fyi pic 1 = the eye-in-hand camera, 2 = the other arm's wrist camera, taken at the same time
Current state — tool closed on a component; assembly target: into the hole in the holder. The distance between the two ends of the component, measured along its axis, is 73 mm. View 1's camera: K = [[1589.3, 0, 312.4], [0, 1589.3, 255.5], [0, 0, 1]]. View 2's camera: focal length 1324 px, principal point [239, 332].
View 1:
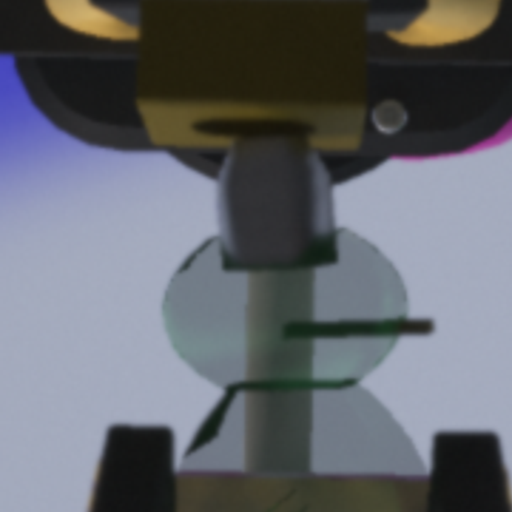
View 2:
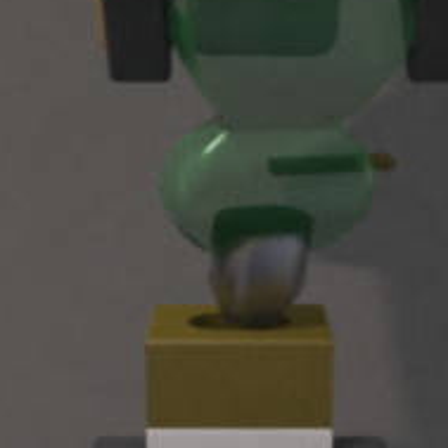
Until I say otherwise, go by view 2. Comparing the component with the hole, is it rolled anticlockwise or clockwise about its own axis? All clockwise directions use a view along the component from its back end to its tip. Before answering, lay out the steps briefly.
Across its tip, its midline runs from [223, 317] to [280, 312]
Matched to the hole, that would run from [221, 311] to [282, 317]
So it's rolled about 20° anticlockwise
Final answer: Anticlockwise
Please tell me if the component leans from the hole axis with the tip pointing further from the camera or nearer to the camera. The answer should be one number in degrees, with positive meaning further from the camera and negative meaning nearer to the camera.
16
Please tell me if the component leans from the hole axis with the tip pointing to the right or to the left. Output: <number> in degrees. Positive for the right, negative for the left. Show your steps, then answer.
Tip at [252, 314]
30 mm back along its center line: [283, 61]
If it were straight, that would be at [252, 44]
The difference has a component of 30.0 px to the right
At about 9.61 px/mm, that's 30.0 / 9.61 = 3.1 mm
Its back end leans asin(3.1 / 30) = 6° that way, so its tip points to the left
Final answer: -6
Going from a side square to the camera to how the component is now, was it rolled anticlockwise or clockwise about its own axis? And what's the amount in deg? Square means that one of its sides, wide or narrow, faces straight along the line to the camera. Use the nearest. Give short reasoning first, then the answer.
Across its tip, its midline runs from [223, 317] to [280, 312]
Square to the camera, that would run from [222, 311] to [282, 318]
So it's rolled about 23° anticlockwise
Final answer: 23 deg anticlockwise
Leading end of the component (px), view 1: [269, 136]
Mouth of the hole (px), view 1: [253, 128]
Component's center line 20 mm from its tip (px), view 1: [287, 349]
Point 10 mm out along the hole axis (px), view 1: [251, 234]
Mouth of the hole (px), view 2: [239, 321]
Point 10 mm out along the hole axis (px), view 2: [239, 234]
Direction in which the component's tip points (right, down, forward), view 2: [-0.10, 0.85, 0.51]
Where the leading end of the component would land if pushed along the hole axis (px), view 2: [252, 321]
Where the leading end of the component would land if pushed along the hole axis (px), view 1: [269, 128]
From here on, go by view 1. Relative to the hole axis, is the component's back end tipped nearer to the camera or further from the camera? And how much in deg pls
15 deg further
